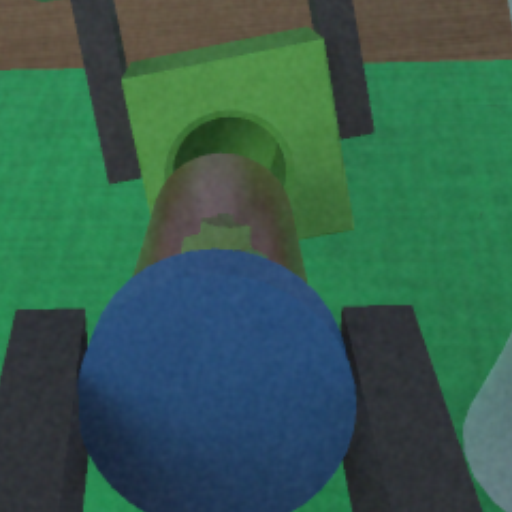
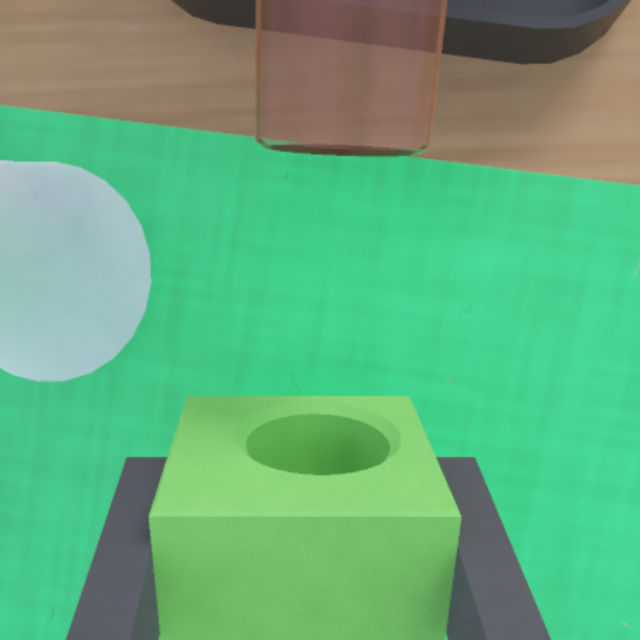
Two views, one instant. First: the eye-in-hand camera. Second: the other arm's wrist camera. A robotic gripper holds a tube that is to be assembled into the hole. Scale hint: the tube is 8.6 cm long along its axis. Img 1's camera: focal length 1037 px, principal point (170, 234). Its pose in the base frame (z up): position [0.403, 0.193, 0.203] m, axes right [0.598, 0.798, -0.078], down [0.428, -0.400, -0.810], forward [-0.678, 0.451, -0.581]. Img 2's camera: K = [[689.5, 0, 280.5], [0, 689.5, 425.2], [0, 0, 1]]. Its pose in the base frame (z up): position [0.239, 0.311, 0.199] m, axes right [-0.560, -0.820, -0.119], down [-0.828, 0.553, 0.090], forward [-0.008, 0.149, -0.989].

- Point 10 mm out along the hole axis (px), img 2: (318, 386)
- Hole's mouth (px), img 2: (317, 434)
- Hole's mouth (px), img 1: (229, 174)
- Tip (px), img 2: (341, 149)
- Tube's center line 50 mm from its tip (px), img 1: (219, 305)
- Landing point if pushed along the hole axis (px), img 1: (217, 167)

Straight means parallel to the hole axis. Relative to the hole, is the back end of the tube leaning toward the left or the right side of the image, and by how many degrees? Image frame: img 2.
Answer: Toward the right side, 2 degrees

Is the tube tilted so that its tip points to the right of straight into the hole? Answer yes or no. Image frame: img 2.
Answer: no
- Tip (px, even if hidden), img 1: (222, 220)

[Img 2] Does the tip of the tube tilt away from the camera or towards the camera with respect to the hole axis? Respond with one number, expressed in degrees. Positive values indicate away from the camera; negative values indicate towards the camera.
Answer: 0

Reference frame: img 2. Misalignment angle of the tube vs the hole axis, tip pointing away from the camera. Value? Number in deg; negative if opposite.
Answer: 0
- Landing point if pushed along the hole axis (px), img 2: (331, 440)
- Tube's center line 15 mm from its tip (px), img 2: (348, 42)

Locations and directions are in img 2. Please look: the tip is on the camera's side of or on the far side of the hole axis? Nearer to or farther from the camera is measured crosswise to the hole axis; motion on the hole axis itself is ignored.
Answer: Camera's side

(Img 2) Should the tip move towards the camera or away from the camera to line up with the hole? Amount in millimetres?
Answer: Away, 2.3 mm
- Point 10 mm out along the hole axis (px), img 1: (230, 183)

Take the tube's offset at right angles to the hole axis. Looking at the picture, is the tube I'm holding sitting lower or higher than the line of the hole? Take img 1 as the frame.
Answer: higher

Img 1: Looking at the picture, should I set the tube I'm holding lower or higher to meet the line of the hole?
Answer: lower
